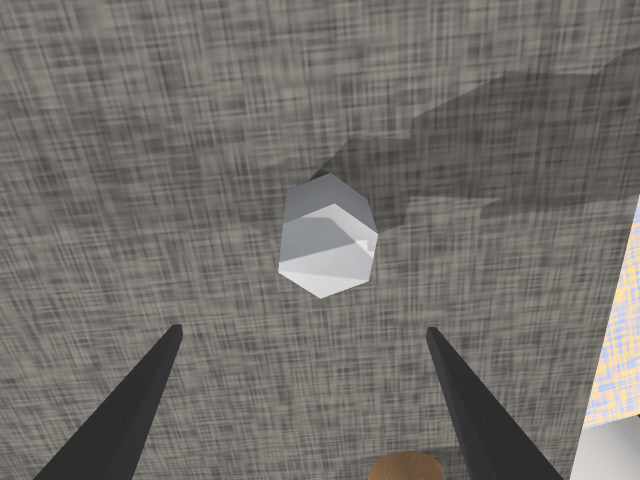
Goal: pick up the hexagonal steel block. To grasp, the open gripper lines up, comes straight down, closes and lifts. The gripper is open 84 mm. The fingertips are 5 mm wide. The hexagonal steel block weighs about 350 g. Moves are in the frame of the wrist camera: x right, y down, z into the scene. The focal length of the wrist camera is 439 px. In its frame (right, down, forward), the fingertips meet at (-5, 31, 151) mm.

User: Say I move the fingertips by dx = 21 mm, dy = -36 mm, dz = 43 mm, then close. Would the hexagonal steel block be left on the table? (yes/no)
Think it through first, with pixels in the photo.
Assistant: Open fingertips: (260, 228) and (451, 231)
Their height above the table: 15 mm
Way in: clear.
The fingers overlap it by 22 mm from their tips.
Width at the pads: 36 mm
Once gripped, the pads press on it head-on.
Weight: about 350 g
Center of mass: (325, 233), 0 mm horizontally from the middle of where it's gripped
The pads can hold that.
Answer: no

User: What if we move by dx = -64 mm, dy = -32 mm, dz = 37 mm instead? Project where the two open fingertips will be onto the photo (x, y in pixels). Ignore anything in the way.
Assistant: (60, 237) and (258, 240)

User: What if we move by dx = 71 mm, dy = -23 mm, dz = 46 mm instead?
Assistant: (373, 256) and (559, 258)
